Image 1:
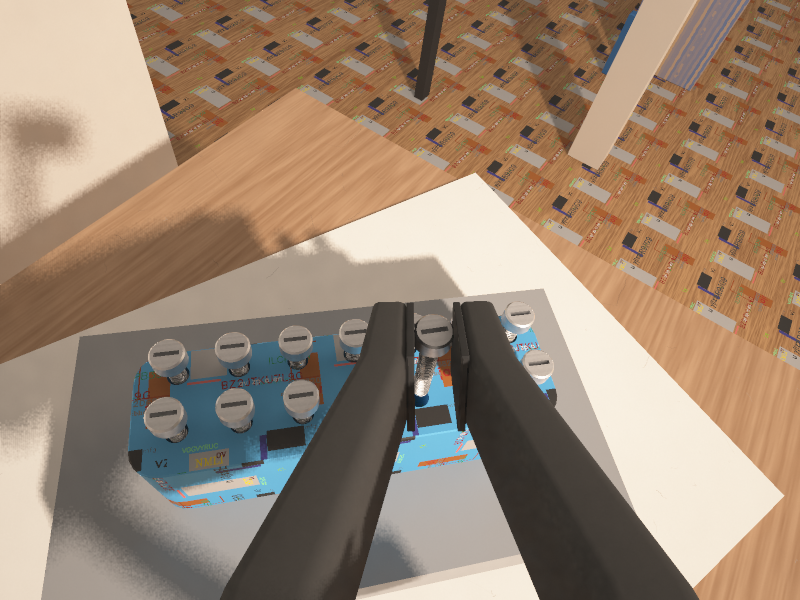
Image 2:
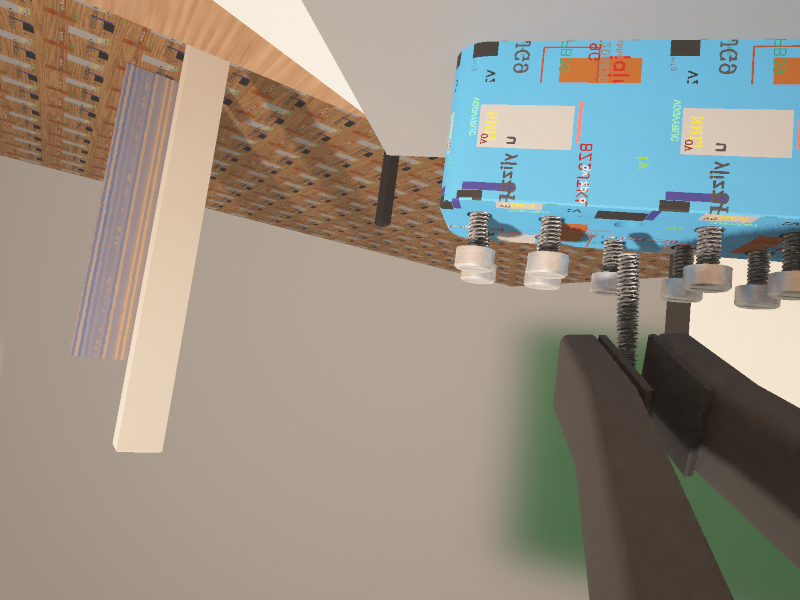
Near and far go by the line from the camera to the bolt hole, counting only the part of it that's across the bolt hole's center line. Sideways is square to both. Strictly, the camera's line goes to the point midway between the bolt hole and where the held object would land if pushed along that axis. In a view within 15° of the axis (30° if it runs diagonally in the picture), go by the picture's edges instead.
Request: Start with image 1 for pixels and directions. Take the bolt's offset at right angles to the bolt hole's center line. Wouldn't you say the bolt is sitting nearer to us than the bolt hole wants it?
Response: Yes
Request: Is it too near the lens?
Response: Yes
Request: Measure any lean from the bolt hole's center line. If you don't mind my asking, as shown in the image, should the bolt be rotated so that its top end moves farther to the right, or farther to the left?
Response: Its top end should move 3° farther to the right.
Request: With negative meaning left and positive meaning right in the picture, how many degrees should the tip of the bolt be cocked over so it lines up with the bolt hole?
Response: -3°
